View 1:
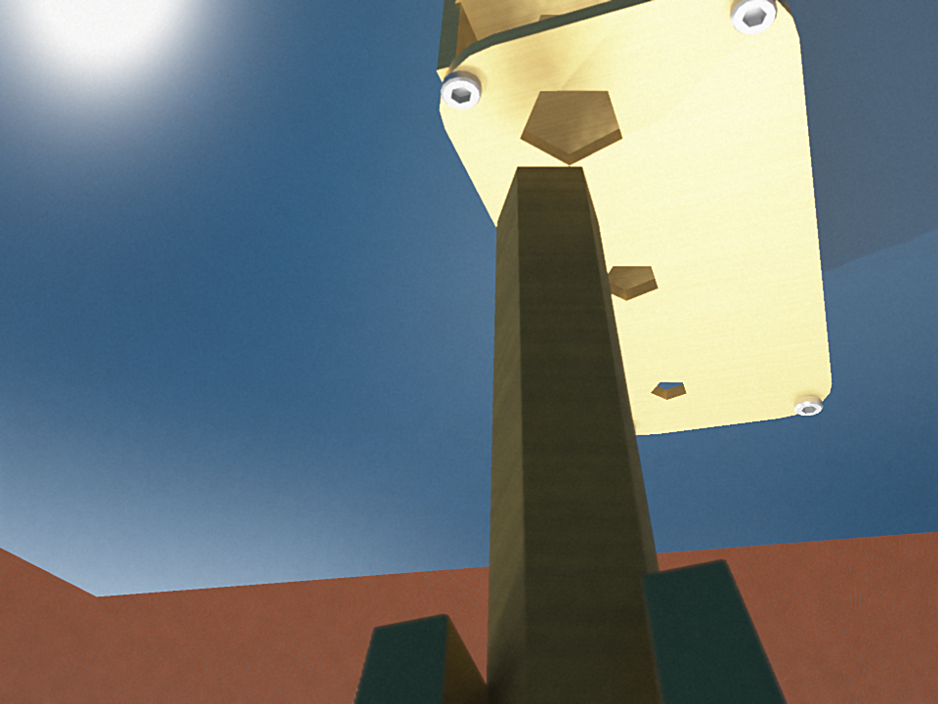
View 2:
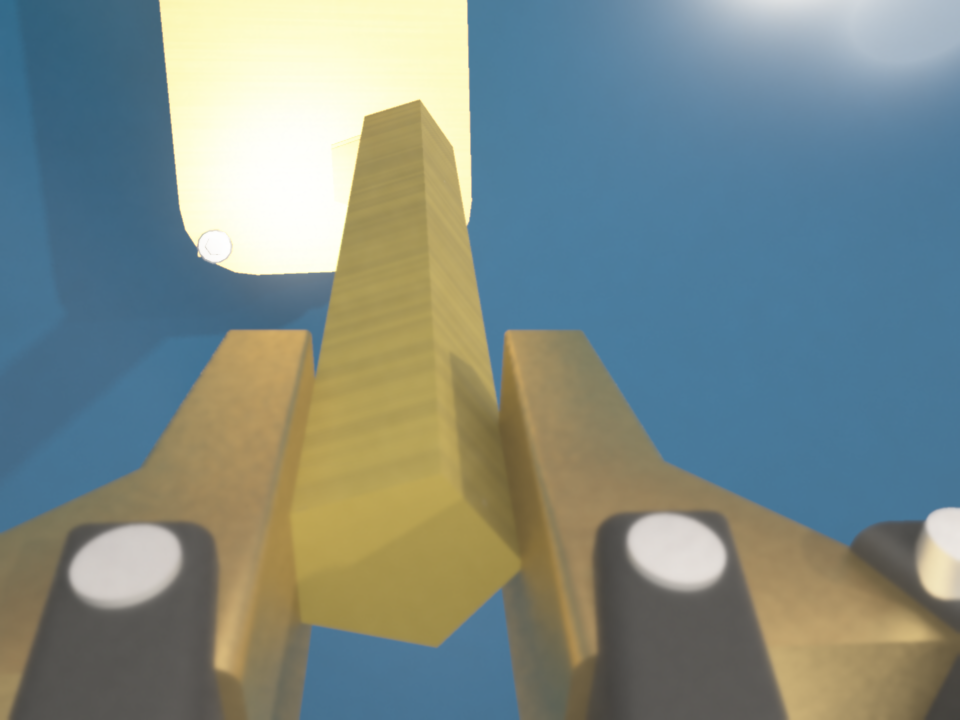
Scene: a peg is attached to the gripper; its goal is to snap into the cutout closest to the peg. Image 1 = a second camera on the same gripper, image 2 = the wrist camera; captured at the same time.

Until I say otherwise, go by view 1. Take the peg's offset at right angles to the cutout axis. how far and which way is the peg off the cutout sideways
3.8 mm left
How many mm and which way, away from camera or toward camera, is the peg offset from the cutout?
5.3 mm away from the camera.
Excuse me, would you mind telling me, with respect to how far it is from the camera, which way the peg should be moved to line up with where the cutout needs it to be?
Nearer the camera
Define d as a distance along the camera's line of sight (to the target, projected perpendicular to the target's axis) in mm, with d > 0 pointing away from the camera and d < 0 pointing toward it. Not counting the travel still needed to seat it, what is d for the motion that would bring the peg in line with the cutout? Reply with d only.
-5.3
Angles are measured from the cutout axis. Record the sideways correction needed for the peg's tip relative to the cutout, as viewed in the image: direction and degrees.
Right, 2.5°
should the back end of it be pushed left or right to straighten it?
left
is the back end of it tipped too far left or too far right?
right
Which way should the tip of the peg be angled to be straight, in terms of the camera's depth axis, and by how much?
Toward the camera, 20.6°
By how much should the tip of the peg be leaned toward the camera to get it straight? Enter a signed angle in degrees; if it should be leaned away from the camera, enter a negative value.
20.6°
